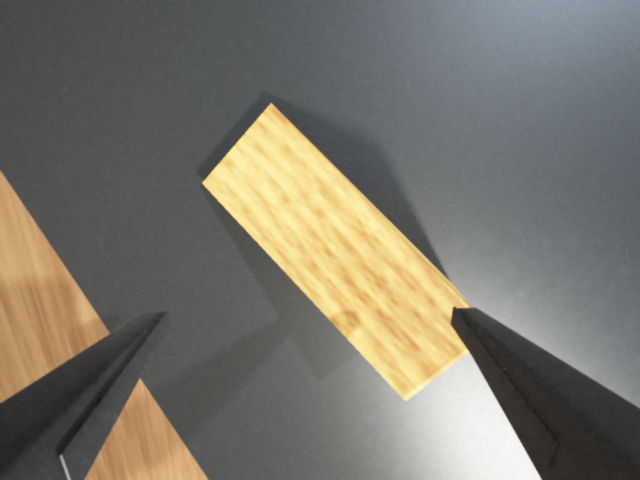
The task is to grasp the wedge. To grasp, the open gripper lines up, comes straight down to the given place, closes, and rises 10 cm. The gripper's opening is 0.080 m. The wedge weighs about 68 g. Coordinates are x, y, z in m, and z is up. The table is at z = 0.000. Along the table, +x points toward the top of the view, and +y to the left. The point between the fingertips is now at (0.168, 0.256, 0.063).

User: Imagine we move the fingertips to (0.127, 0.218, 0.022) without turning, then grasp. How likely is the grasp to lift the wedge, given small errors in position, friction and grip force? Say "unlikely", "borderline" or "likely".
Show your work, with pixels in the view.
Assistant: Open fingertips: (308, 345) and (488, 342)
Their height above the table: 0.022 m
Way in: clear.
The fingers overlap it by 0.020 m from their tips.
They meet a corner or a slope.
That's too steep for friction to hold.
Answer: unlikely

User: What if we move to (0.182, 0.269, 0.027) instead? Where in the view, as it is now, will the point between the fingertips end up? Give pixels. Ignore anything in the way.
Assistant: (275, 229)

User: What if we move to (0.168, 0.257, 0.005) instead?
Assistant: (309, 244)

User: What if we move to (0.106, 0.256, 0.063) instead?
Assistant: (313, 472)

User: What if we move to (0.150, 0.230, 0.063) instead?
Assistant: (397, 367)
